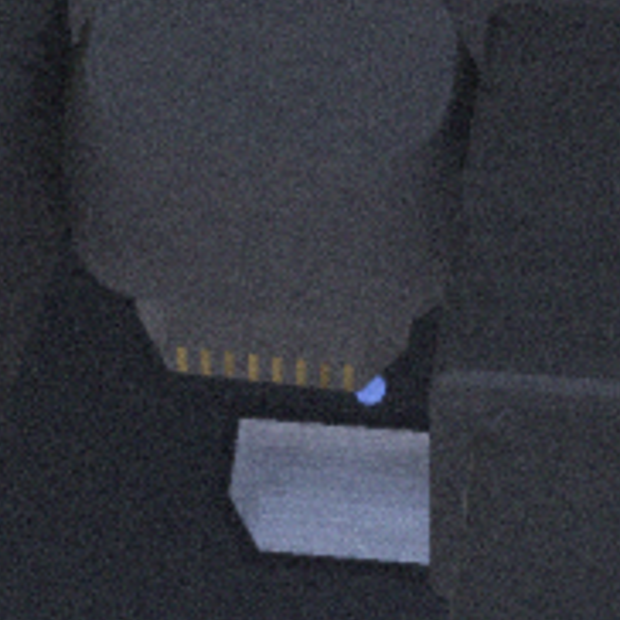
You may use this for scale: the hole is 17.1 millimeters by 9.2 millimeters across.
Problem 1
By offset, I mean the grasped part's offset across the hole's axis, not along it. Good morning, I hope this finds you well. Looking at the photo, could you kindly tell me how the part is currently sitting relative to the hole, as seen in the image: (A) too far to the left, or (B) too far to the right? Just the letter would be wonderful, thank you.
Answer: A
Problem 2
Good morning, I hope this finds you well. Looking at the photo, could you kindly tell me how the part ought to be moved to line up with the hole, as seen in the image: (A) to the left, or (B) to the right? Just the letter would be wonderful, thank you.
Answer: B
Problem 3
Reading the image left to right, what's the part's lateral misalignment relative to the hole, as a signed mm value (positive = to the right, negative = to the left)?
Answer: -3.1 mm
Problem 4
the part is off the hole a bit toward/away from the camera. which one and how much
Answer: away, 4.2 mm
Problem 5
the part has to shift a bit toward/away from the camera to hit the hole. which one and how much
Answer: toward, 4.2 mm
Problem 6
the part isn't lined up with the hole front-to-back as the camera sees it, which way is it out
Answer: back, away from the camera
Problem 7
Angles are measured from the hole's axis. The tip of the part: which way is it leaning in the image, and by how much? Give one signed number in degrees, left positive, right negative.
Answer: 5°
